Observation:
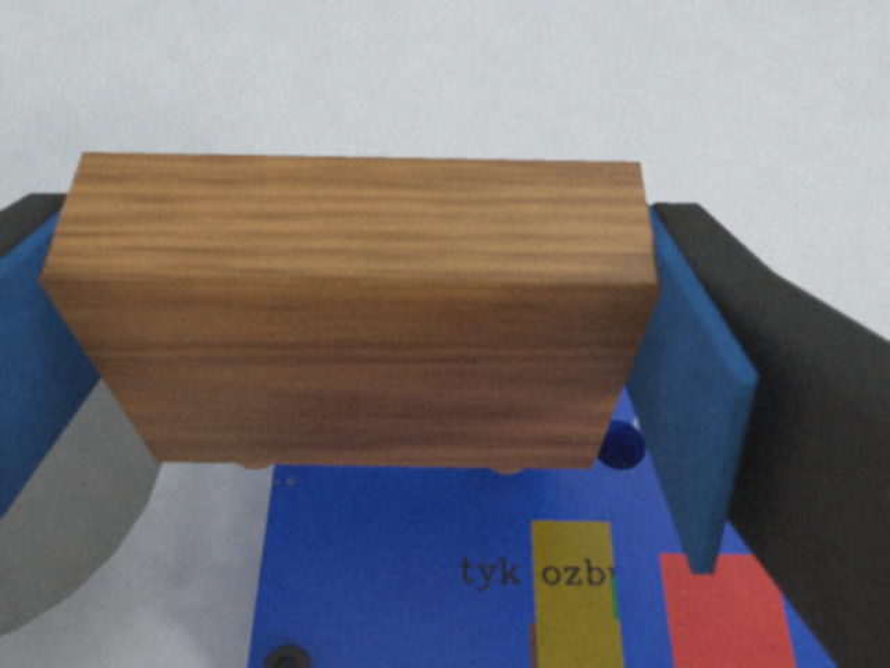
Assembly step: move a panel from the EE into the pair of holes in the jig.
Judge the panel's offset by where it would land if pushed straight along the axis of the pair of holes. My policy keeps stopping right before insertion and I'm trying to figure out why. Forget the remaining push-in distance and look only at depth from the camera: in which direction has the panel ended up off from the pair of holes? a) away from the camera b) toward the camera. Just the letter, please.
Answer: b
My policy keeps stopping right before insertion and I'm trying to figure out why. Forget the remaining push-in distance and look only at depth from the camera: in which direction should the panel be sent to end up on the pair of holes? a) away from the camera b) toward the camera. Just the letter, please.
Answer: a
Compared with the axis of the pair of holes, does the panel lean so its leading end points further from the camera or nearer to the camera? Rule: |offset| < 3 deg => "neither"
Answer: neither
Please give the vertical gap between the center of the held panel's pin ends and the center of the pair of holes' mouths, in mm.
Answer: 2
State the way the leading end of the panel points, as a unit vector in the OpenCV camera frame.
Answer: [-0.01, 0.55, 0.83]
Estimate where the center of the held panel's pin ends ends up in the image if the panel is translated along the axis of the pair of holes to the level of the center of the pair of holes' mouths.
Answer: (382, 455)
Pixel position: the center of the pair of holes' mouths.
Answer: (497, 442)
